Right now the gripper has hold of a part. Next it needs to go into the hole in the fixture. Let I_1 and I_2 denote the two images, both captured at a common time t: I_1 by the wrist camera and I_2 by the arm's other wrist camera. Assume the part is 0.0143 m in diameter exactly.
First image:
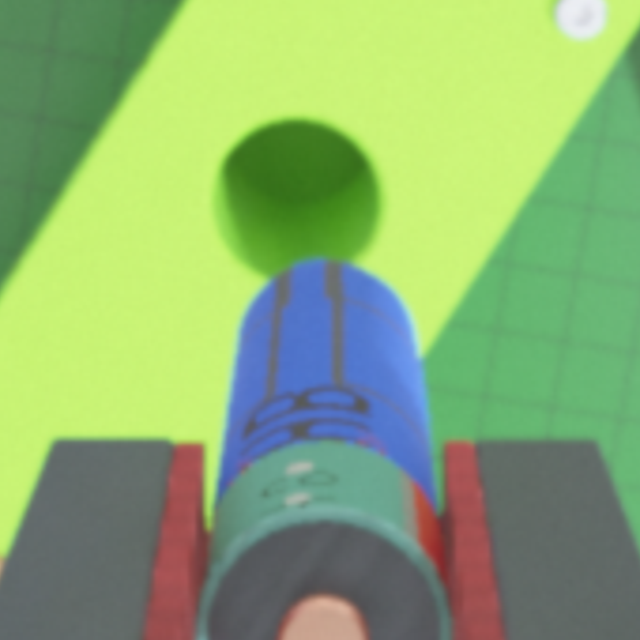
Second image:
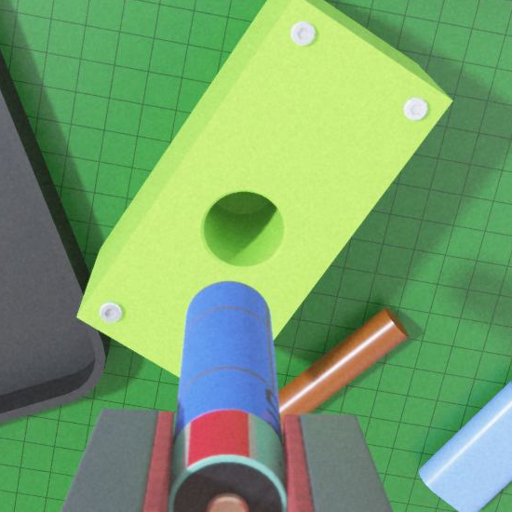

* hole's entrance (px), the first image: (295, 201)
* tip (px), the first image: (326, 347)
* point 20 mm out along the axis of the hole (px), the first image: (291, 256)
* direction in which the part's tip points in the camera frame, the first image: [0.00, -0.09, 1.00]
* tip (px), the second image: (228, 318)
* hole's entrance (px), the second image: (244, 230)
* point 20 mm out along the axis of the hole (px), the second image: (245, 268)
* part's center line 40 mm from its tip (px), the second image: (227, 459)
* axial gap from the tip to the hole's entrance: 43 mm
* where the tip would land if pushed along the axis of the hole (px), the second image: (228, 226)
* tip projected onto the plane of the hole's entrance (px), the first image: (327, 210)

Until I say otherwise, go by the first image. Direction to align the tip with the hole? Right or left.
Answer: left

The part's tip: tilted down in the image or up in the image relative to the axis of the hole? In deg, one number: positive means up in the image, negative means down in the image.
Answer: 0

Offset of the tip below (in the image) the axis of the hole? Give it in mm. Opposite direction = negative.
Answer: 1

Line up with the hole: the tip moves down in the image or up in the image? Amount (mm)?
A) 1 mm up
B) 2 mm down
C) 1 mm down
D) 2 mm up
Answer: A

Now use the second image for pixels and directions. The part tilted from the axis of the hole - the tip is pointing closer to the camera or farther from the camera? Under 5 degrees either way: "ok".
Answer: ok
